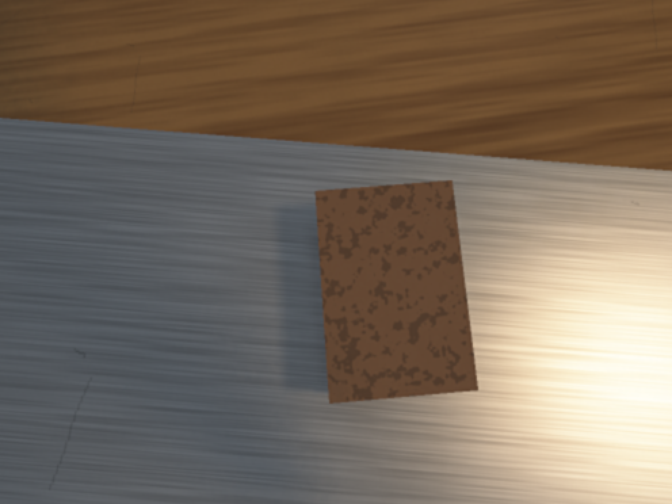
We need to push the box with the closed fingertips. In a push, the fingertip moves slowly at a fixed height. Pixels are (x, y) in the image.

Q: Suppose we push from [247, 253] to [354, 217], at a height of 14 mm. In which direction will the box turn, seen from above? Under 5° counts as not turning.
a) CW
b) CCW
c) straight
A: a

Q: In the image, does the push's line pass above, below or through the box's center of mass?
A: Above it

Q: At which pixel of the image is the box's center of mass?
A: [391, 291]

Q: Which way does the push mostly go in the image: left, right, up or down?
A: right
